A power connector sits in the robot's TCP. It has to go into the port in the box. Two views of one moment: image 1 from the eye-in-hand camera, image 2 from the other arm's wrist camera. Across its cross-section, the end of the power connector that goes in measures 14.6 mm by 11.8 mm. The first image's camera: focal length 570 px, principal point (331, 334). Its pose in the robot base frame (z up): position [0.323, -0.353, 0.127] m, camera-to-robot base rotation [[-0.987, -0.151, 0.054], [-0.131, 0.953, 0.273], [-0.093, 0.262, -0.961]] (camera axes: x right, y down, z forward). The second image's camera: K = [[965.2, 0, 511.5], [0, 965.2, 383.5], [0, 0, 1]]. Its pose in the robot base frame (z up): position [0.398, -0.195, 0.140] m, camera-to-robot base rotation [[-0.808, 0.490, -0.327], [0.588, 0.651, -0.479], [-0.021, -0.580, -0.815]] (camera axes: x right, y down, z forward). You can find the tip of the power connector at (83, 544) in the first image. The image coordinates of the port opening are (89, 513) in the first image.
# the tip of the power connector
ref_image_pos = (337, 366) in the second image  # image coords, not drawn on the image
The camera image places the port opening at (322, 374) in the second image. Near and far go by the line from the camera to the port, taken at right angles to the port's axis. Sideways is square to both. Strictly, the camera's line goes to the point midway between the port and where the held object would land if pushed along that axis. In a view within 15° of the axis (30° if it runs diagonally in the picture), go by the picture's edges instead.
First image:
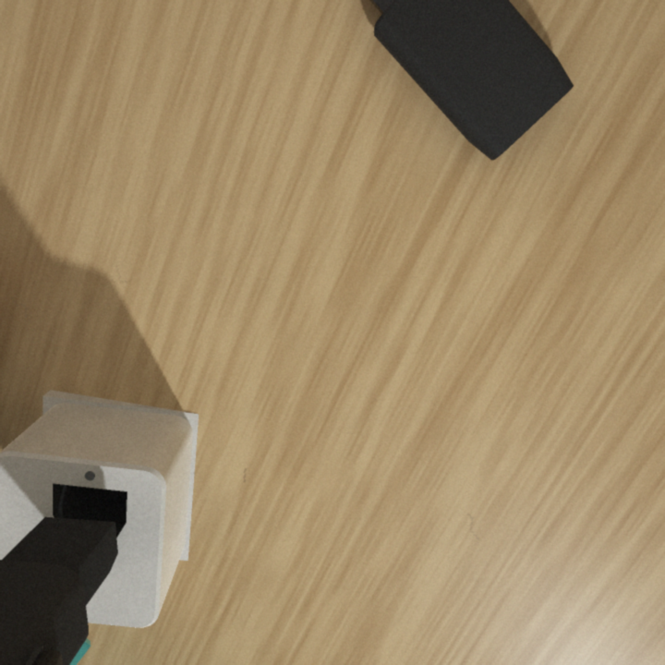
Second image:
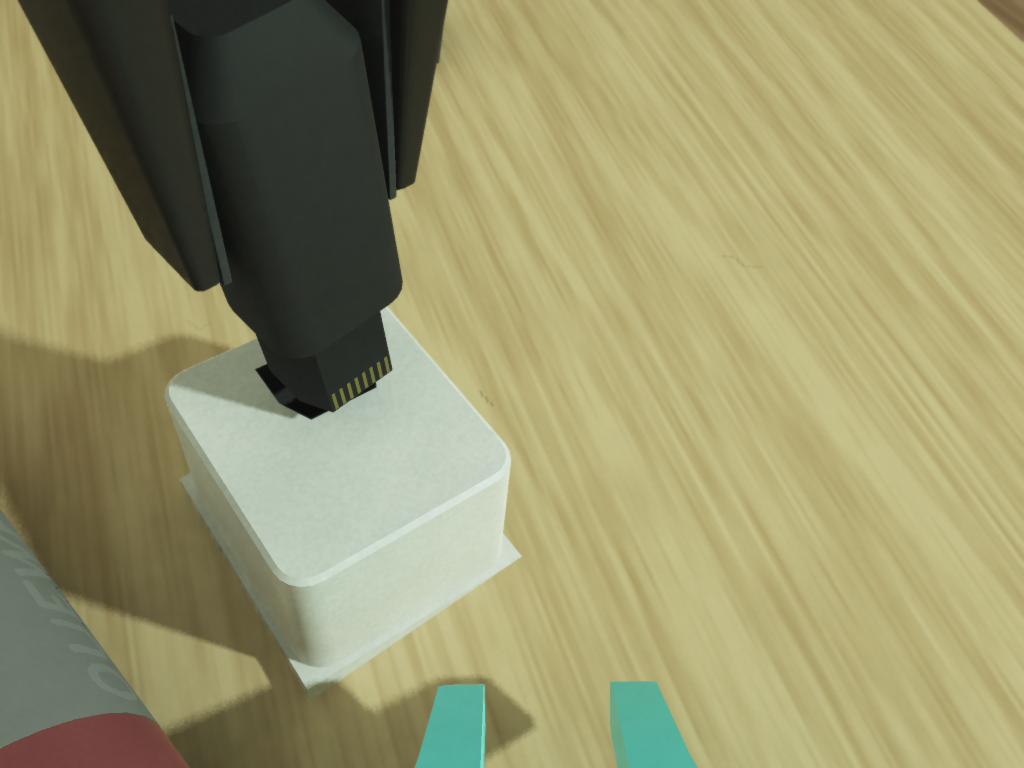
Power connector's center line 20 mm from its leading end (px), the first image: (21, 618)
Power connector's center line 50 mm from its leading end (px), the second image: (249, 62)
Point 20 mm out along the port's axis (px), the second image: (309, 276)
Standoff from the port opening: 0.0050 m
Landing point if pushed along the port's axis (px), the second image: (340, 389)
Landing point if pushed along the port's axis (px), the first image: (93, 529)

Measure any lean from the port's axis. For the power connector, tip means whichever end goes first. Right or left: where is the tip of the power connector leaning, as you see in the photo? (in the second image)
right

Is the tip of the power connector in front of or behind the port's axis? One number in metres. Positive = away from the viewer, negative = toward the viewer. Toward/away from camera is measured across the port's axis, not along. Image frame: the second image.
-0.0030

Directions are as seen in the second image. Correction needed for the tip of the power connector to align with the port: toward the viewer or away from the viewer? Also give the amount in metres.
Away, 0.0030 m

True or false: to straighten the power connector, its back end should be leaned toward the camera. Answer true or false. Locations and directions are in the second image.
false

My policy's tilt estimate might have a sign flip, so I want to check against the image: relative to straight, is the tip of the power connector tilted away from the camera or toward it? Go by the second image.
The tip is tilted away from the camera.

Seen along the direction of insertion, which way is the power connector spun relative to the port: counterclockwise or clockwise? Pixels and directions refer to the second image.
It's spun counterclockwise.

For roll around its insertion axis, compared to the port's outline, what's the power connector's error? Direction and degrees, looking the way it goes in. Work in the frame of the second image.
Counterclockwise 7°
